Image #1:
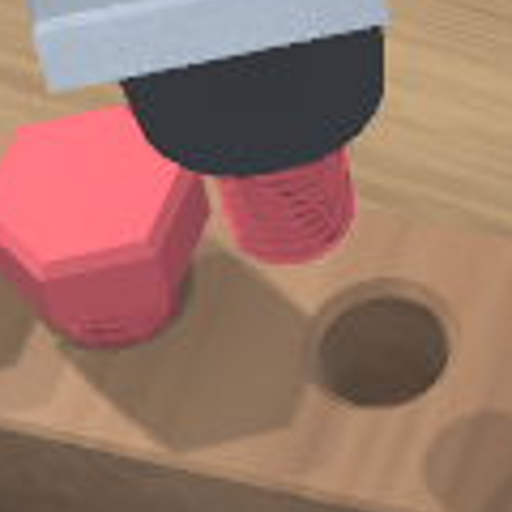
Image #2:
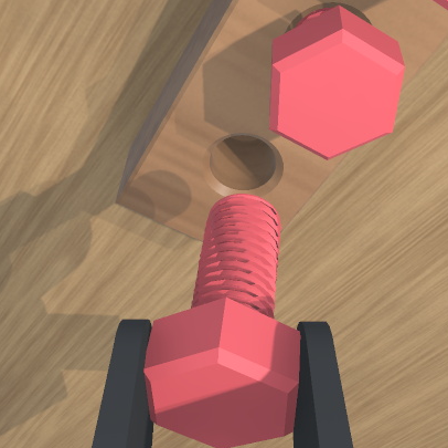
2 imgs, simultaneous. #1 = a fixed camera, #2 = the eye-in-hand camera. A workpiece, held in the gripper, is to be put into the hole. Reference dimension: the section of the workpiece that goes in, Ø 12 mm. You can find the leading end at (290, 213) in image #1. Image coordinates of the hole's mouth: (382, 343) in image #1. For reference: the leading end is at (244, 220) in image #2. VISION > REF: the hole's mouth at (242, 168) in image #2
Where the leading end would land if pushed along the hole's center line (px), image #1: (320, 349)
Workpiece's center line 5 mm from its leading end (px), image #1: (284, 183)
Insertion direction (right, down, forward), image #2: [0.06, -0.70, 0.71]
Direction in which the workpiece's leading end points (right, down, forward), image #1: [0.00, 0.61, 0.79]
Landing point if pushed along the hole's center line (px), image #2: (248, 142)
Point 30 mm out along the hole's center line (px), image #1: (345, 157)

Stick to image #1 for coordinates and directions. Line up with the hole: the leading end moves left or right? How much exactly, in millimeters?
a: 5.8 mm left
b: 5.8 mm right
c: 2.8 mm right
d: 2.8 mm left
b
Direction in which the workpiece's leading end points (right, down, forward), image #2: [0.11, -0.70, 0.70]
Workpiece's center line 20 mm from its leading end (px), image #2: (231, 314)
